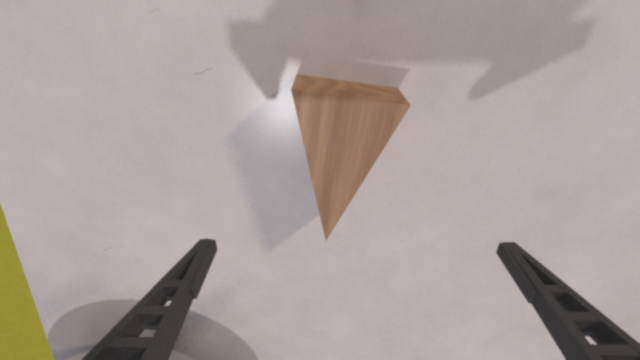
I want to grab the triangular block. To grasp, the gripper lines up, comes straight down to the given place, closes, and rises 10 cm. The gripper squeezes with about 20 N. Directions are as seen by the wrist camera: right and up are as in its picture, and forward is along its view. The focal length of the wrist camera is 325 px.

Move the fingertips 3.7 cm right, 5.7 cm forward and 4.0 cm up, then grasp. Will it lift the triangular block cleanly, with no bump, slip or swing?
No.

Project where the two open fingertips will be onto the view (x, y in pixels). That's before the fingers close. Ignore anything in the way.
[326, 142] and [509, 143]

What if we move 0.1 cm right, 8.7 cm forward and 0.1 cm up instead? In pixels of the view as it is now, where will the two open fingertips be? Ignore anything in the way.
[264, 213] and [418, 214]

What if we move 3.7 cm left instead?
[106, 244] and [384, 247]

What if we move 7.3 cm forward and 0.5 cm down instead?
[258, 226] and [425, 228]

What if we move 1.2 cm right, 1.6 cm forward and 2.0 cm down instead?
[260, 288] and [504, 291]
